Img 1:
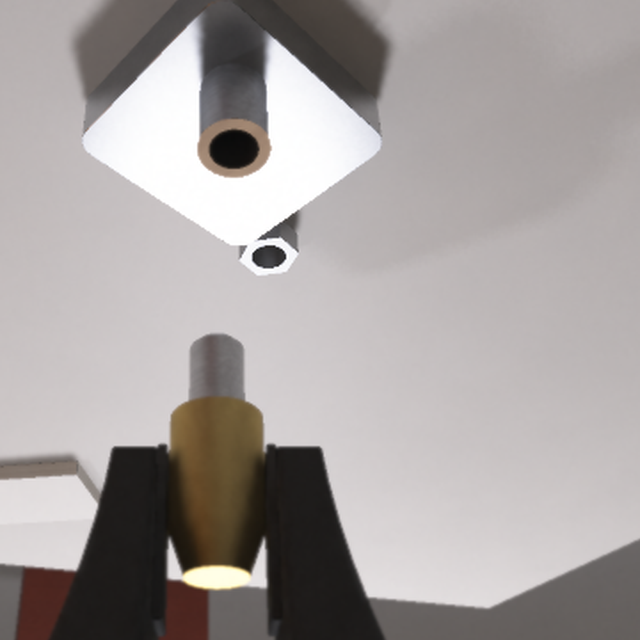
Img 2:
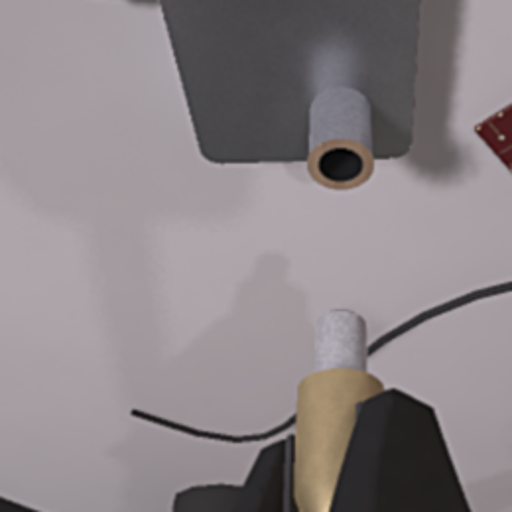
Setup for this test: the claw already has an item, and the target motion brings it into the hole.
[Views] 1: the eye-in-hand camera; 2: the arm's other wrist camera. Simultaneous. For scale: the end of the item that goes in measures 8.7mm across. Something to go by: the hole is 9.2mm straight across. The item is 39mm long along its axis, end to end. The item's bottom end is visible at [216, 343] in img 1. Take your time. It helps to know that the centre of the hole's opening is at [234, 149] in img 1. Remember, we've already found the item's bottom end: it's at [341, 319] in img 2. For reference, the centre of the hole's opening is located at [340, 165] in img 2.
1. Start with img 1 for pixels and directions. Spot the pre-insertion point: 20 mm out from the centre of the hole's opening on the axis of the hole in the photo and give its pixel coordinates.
[235, 234]
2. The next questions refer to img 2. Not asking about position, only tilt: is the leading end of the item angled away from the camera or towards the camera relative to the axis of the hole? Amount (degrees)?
0°
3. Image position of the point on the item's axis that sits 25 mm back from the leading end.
[340, 452]
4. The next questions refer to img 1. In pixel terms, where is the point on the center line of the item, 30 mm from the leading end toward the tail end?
[216, 517]
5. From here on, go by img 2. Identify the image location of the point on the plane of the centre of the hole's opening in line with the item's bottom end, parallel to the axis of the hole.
[341, 148]
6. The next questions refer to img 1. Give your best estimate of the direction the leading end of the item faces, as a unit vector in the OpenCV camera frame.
[0.00, -0.89, 0.46]
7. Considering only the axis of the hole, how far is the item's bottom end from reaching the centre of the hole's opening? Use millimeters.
40.4 mm
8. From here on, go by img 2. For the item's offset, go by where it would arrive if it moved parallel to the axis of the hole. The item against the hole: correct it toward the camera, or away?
away
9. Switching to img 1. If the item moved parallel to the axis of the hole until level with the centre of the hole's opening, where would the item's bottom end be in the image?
[216, 162]
